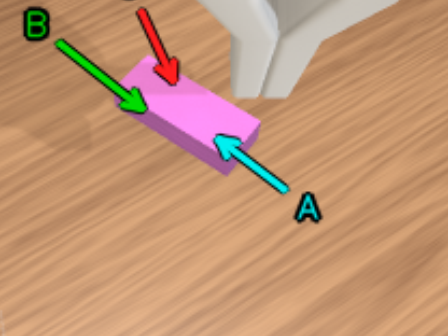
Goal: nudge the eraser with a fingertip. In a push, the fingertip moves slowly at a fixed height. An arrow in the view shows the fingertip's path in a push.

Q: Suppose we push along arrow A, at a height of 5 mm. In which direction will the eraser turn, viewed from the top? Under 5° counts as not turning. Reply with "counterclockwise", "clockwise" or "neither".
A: neither
